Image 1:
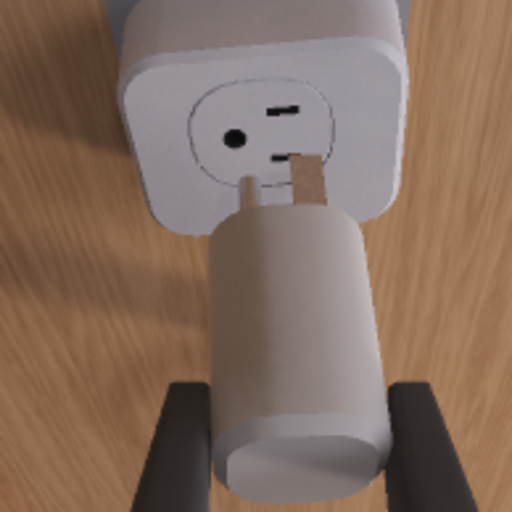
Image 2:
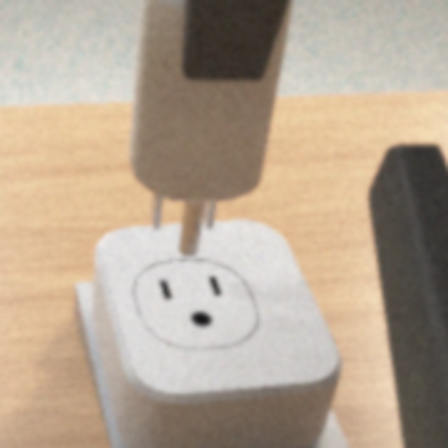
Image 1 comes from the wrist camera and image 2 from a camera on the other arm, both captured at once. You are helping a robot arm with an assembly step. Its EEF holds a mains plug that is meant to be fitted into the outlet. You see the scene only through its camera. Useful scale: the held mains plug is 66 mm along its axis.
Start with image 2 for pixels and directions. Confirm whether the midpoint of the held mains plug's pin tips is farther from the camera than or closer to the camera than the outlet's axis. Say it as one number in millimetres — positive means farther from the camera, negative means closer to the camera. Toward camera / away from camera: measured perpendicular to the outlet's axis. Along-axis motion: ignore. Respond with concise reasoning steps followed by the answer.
Image 2: tip at (184, 236), outlet at (195, 302)
Image 1: tip at (278, 181), outlet at (261, 136)
Let g be the gap along the axis, d the offset away from image 2's camera, and s the offset to the right in image 2
s ≈ -5.0 mm
In image 2 it looks 14.8 mm out along the axis: 0.74 g + 0.68 d + 0.01 s = 14.8
In image 1 it looks 3.2 mm across the axis (right is positive): 0.96 d - 0.28 s = 3.2
Solving: g = 18.3 mm, d = 1.9 mm
=> 1.9

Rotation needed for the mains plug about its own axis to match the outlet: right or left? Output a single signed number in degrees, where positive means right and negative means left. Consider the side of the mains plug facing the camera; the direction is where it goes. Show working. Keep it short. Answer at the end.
Across its tip, its midline runs from (154, 236) to (214, 235)
Matched to the outlet, that would run from (154, 238) to (213, 234)
So it's rolled about 5° left
=> 5
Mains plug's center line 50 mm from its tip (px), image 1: (294, 387)
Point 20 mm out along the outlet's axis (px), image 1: (263, 203)
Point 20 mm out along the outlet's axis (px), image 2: (205, 239)
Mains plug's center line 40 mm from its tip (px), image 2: (203, 87)
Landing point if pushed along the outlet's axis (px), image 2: (176, 293)
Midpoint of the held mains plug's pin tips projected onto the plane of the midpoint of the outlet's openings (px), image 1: (275, 120)

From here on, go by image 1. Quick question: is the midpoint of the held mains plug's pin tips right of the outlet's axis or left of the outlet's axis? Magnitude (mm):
Right, 3.2 mm

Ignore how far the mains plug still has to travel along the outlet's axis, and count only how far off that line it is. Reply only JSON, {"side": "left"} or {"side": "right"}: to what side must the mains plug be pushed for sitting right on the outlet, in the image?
{"side": "left"}
